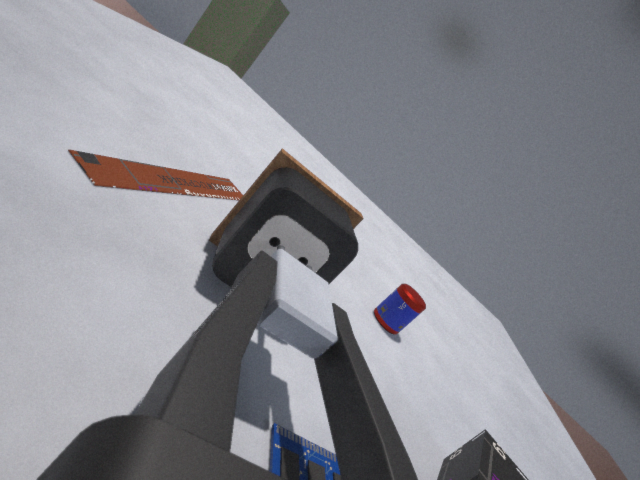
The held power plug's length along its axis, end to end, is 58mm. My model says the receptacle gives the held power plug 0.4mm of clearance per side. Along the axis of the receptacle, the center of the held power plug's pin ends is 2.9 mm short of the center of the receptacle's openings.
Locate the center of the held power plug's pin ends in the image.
x=294, y=258
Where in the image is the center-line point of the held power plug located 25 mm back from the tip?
x=295, y=285
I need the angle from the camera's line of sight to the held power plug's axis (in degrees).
31
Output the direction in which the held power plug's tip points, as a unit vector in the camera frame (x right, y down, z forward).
[-0.08, -0.46, 0.89]
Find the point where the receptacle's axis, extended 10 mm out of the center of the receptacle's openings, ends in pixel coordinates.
x=288, y=261
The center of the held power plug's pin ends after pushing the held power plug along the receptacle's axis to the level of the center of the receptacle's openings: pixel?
x=294, y=255
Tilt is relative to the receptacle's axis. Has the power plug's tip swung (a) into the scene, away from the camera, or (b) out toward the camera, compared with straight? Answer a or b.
b
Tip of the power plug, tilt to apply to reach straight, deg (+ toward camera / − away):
-2°
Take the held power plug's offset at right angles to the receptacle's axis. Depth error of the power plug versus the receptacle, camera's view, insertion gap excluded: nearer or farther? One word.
farther
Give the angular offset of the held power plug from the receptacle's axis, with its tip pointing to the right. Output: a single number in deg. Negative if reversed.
-1
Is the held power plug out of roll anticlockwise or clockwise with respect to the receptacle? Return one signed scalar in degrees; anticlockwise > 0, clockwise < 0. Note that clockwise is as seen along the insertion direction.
-2
